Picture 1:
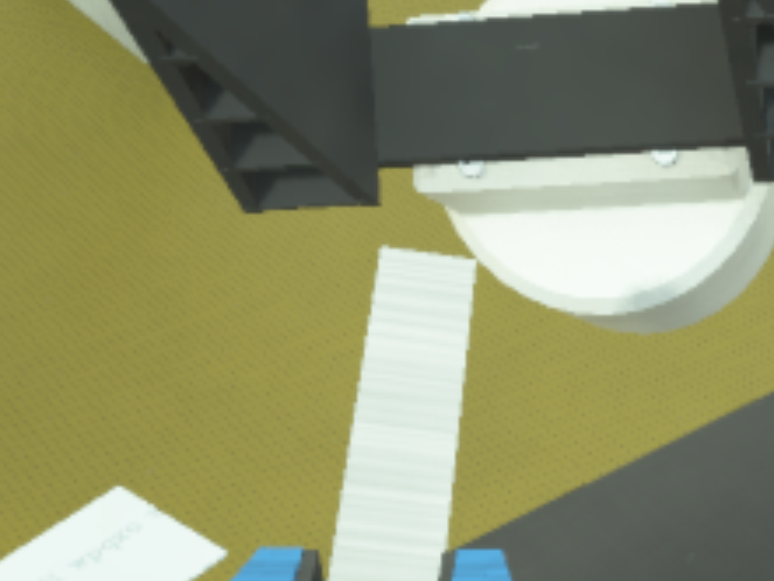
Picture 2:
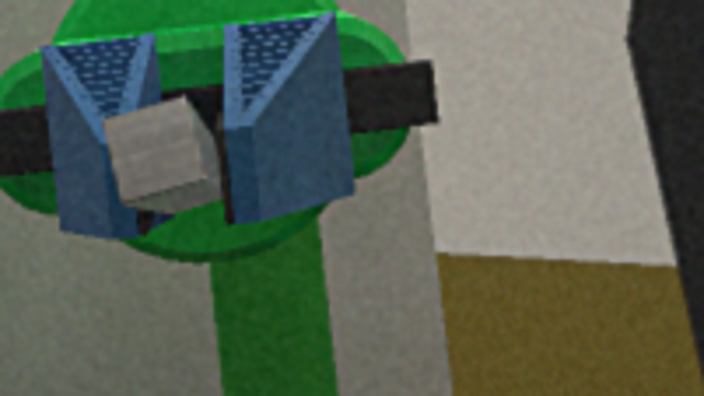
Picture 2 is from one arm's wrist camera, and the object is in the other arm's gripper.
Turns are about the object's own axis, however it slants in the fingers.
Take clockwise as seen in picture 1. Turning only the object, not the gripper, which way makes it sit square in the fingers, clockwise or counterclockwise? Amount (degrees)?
Counterclockwise, 9 deg
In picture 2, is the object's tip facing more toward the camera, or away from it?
Toward
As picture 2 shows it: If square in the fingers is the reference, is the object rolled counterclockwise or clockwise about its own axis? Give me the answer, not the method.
Counterclockwise
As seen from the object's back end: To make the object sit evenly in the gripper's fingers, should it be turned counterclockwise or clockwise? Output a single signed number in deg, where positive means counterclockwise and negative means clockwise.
9
